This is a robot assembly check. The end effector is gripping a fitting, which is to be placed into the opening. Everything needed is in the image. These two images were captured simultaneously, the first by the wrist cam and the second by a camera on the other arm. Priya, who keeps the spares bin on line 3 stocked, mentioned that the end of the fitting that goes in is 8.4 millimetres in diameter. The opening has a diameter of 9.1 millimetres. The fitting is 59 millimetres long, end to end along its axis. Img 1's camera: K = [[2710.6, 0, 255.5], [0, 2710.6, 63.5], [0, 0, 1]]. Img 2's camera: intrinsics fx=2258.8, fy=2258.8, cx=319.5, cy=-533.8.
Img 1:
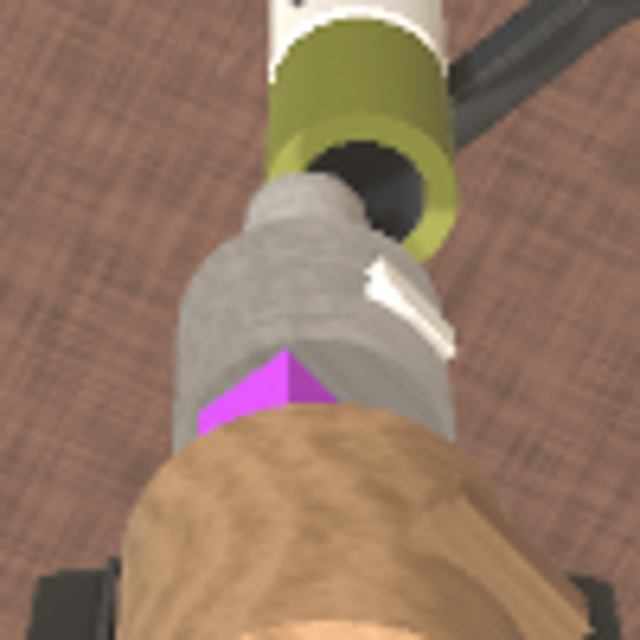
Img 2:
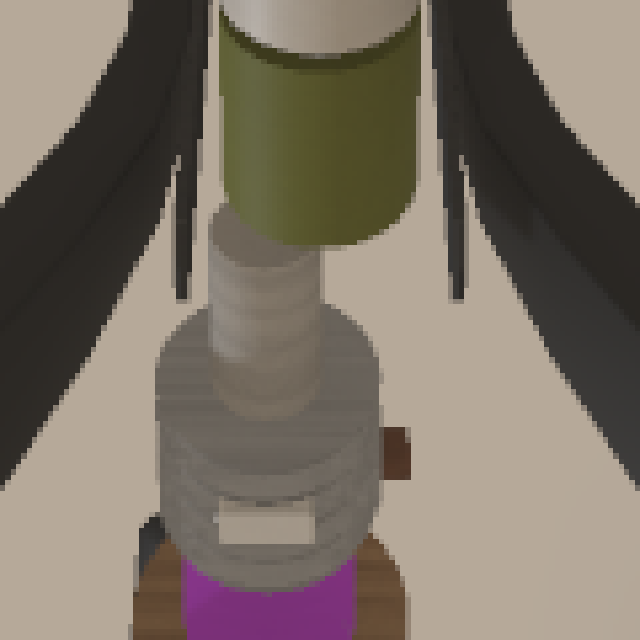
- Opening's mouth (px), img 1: (360, 198)
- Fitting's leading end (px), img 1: (305, 222)
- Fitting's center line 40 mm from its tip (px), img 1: (319, 573)
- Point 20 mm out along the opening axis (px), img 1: (363, 352)
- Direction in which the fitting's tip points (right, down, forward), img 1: [0.00, -0.43, 0.90]
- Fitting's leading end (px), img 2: (265, 227)
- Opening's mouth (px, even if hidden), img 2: (320, 174)
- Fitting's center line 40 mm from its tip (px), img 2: (270, 613)
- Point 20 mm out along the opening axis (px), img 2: (320, 377)
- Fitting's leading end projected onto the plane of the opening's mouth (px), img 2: (264, 157)
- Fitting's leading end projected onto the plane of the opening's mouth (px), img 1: (306, 174)
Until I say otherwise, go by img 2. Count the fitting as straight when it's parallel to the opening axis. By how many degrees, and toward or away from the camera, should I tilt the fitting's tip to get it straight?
2 degrees, toward the camera.
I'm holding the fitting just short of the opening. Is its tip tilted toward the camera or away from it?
Away from the camera.
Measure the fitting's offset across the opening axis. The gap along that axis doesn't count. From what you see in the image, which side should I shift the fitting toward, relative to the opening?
The right
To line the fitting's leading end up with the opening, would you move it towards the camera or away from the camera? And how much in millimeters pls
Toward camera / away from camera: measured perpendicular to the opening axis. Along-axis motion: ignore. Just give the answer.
Towards, 2 mm
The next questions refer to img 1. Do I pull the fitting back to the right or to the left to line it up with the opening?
right
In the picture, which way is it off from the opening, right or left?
left
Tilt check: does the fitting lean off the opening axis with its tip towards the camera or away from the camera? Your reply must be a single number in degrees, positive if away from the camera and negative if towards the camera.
1
